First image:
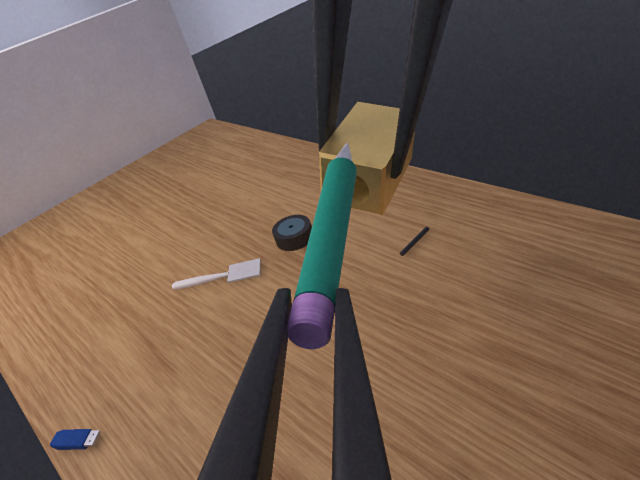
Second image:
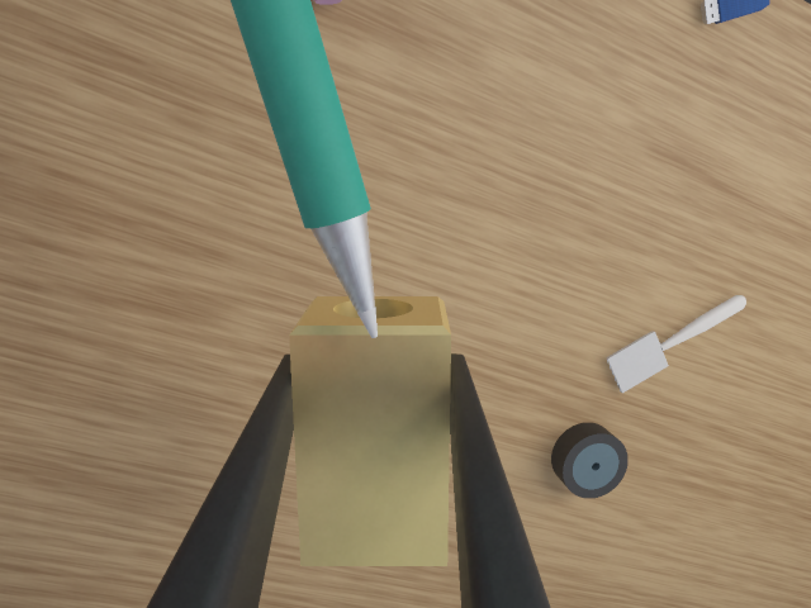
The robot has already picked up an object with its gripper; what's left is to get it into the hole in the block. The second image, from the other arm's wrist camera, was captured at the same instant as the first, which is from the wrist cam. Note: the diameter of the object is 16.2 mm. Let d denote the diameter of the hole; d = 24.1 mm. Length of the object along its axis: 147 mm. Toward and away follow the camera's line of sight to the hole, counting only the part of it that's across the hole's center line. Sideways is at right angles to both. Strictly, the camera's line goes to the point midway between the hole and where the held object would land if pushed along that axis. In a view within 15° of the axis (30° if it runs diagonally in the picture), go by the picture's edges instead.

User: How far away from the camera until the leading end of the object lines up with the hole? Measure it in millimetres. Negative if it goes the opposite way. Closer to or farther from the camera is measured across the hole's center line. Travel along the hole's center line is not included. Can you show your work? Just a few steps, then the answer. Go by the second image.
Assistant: The second image: leading end at (374, 336), hole at (373, 307)
The first image: leading end at (347, 144), hole at (351, 189)
Let g be the gap along the axis, d the offset away from the second image's camera, and s the offset to the right in the second image
s ≈ 0.2 mm
In the second image it looks -7.2 mm out along the axis: 0.97 g + 0.25 d = -7.2
In the first image it looks -21.2 mm out along the axis: 0.65 g + 0.66 d + 0.36 s = -21.2
Solving: g = 1.2 mm, d = -33.4 mm
=> 33.4

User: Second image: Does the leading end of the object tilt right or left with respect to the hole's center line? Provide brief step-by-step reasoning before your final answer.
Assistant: Leading end at (374, 336)
50 mm back along its center line: (312, 136)
If it were straight, that would be at (371, 128)
The difference has a component of 58.2 px left
At about 4.41 px/mm, that's 58.2 / 4.41 = 13.2 mm
Its tail end leans asin(13.2 / 50) = 15° that way, so its leading end points right
=> right

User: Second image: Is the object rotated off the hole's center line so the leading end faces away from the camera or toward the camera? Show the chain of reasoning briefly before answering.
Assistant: If it were straight, the object would be seen about 73° from end-on
It's seen about 70° from end-on
Its tail end leans 73 - 70 = 3° toward the camera, so its leading end points away from the camera
=> away
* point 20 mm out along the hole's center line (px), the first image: (339, 207)
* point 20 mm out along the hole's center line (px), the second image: (372, 242)
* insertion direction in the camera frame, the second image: [0.00, 0.97, 0.24]
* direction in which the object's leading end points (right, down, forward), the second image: [0.26, 0.92, 0.30]
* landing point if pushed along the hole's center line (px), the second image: (374, 340)
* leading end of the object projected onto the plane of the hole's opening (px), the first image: (347, 143)

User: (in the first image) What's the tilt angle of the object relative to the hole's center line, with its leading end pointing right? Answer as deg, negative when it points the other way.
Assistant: -11

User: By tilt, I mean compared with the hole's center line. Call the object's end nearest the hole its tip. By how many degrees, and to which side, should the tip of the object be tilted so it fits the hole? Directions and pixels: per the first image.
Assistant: 11° to the right
